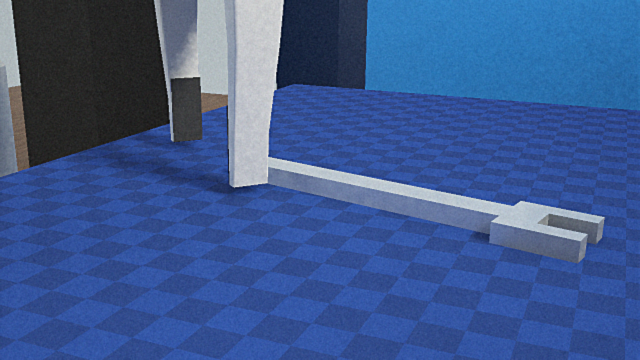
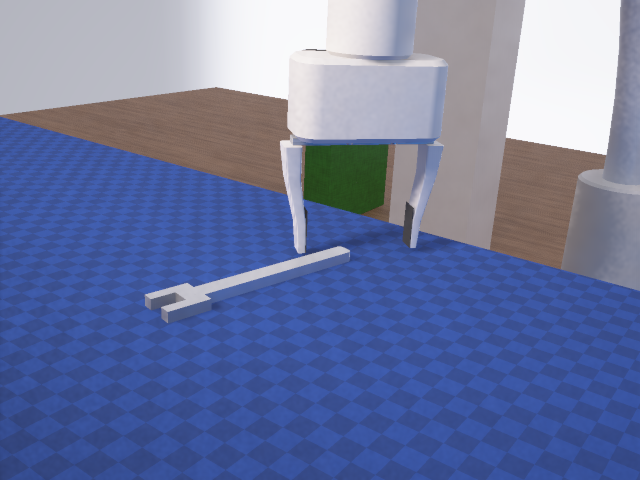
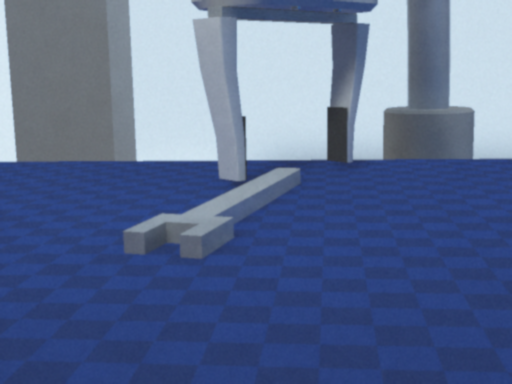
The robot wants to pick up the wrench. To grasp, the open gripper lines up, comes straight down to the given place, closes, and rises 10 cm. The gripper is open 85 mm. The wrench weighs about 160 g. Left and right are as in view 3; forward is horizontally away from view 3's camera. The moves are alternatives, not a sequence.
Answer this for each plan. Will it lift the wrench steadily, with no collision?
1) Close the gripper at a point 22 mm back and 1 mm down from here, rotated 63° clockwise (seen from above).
Yes
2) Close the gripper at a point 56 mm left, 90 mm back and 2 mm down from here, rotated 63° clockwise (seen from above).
Yes
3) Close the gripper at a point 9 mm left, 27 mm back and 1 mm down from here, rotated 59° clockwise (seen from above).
Yes
